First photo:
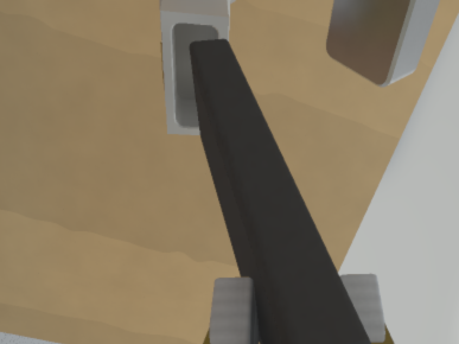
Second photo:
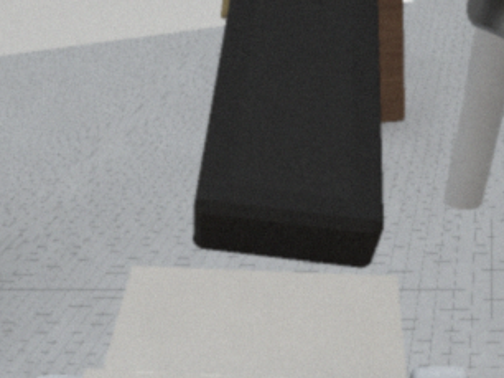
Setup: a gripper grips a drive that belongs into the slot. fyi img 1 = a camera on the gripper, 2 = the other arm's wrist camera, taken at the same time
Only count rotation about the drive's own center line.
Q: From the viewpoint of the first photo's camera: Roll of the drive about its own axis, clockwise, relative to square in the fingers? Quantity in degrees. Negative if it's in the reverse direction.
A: 3
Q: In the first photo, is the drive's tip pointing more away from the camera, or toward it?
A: Away
